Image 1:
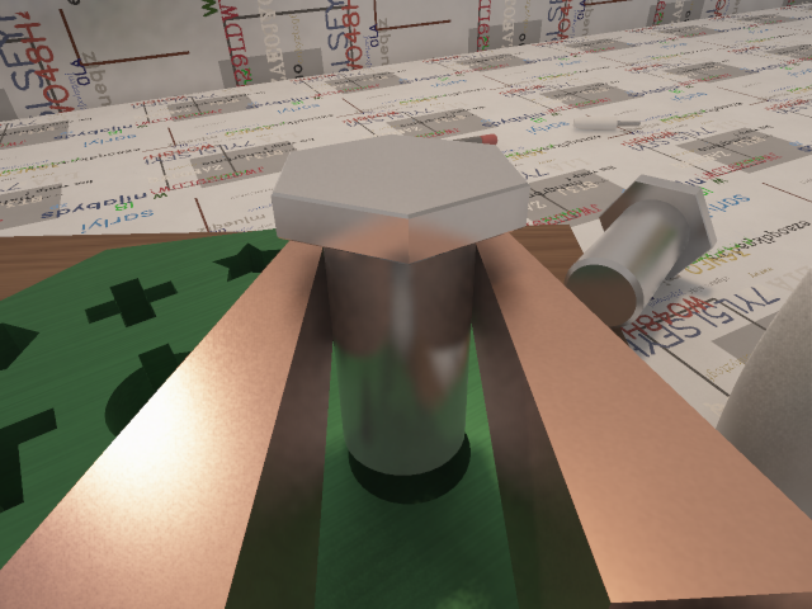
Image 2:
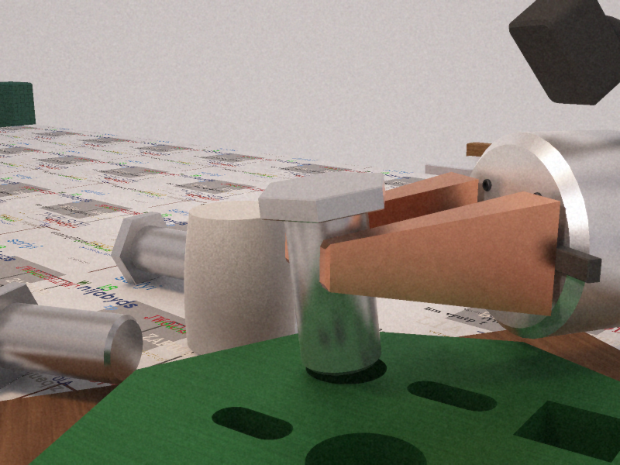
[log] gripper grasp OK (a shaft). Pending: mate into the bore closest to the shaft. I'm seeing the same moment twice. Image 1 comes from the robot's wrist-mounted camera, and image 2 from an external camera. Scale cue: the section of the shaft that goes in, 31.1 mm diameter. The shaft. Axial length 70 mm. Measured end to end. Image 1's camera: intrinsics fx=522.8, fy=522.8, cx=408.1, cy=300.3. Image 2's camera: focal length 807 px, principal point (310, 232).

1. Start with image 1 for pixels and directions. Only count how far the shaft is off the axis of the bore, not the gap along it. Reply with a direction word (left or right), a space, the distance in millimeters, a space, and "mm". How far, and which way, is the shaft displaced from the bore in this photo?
left 1 mm
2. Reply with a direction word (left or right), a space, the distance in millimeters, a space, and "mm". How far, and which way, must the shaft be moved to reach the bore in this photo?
right 1 mm
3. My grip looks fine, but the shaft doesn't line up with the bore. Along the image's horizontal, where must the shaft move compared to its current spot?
To the right of it.
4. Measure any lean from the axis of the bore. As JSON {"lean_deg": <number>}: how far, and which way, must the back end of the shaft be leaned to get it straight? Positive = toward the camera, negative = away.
{"lean_deg": 6}
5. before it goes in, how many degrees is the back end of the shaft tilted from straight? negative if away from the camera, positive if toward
-6°
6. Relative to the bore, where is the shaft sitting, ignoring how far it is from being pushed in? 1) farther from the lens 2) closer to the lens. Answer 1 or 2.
1
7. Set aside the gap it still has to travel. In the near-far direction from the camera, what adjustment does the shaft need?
Move it nearer the camera.
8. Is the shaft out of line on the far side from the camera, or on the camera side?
On the far side from the camera, 2 mm.
